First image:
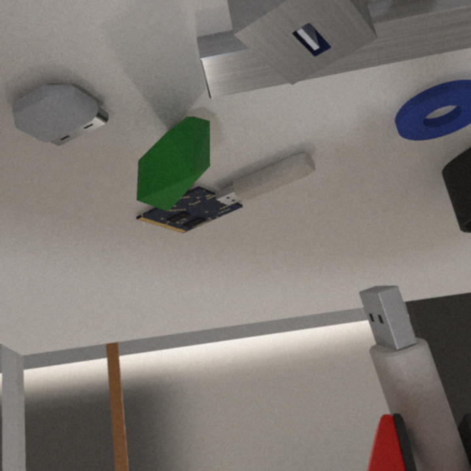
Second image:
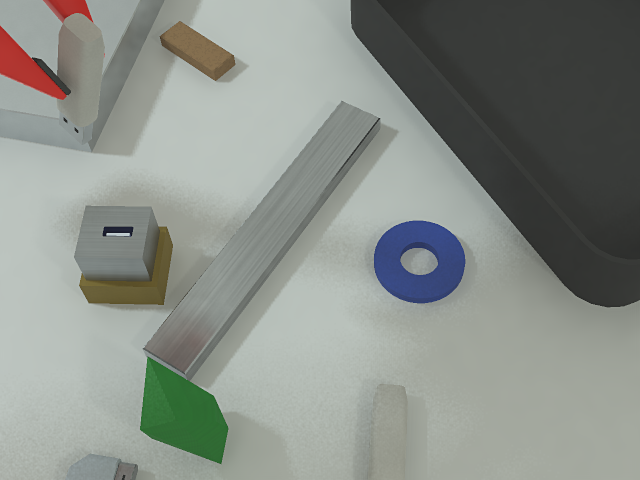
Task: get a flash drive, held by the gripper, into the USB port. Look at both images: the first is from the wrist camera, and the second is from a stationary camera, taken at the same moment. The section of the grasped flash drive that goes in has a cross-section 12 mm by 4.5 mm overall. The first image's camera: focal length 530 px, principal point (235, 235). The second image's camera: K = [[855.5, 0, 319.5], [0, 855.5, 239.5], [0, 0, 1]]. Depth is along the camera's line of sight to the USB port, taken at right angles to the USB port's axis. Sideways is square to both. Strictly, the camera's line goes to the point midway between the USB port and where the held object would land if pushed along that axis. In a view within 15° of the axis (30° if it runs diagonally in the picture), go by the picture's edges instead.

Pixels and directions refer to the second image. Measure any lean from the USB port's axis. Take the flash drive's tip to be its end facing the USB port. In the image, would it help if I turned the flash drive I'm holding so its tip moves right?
Yes
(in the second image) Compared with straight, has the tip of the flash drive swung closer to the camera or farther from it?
farther
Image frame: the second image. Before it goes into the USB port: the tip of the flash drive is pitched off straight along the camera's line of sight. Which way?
Away from the lens
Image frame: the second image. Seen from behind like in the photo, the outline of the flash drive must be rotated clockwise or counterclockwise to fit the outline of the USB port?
counterclockwise
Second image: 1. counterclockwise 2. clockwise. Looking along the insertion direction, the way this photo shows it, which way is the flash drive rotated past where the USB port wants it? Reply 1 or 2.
2
